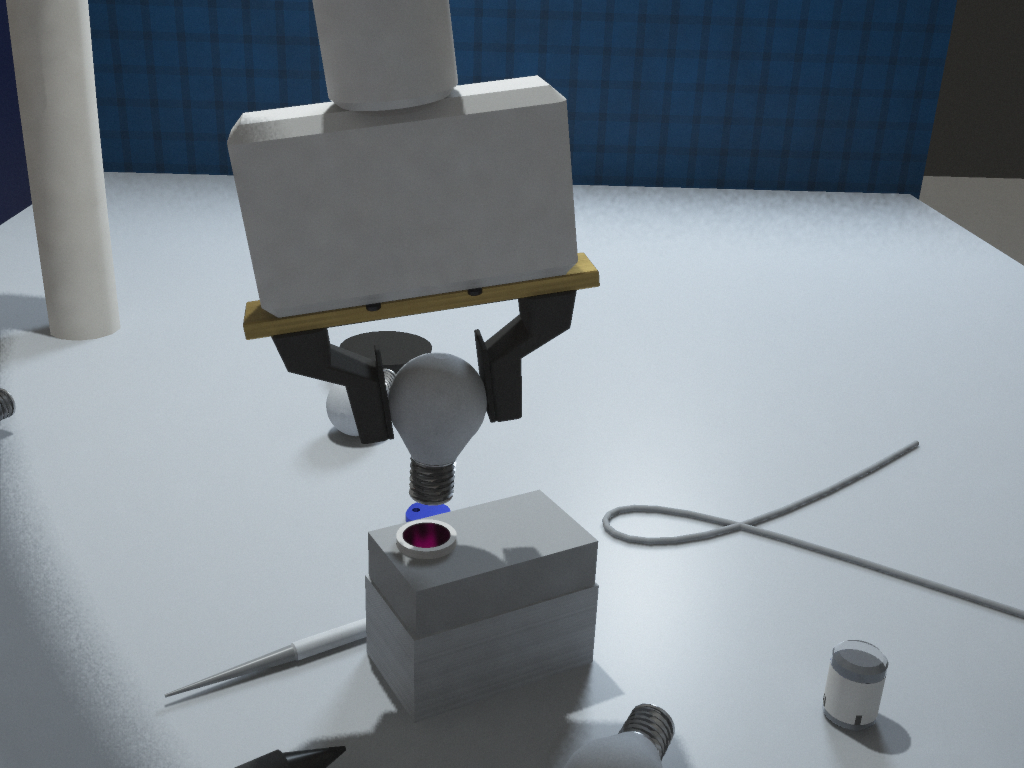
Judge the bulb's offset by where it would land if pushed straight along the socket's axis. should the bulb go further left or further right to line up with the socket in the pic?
further left
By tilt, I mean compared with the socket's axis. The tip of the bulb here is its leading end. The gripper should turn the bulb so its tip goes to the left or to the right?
So the tip goes to the right.
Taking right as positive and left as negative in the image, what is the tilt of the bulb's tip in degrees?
-3°
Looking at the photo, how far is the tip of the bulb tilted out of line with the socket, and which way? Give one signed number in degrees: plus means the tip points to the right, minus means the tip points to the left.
-3°
